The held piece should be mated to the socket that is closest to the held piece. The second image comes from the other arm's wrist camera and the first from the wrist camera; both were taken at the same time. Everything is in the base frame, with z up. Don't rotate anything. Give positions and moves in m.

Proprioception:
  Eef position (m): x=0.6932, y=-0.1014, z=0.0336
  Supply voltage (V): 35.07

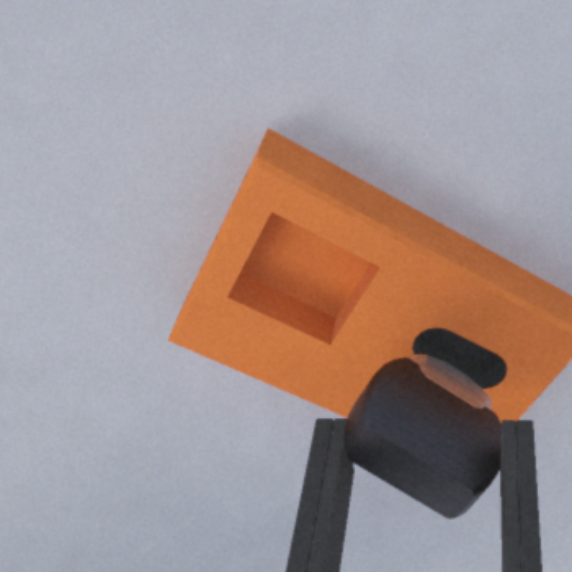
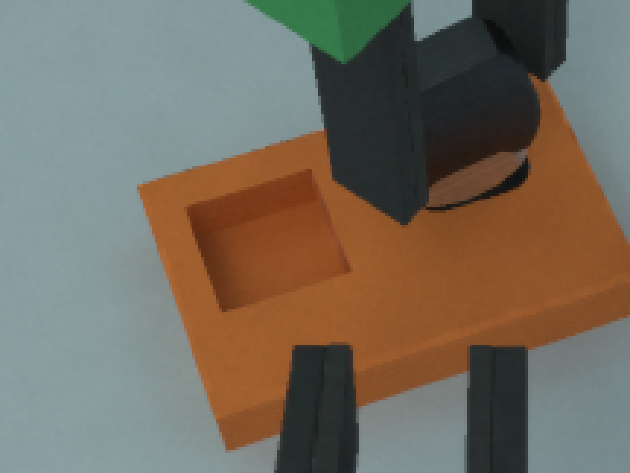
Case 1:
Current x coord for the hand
0.6932

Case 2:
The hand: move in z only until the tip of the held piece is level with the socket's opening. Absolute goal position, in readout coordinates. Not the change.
x=0.6932, y=-0.1014, z=0.0317
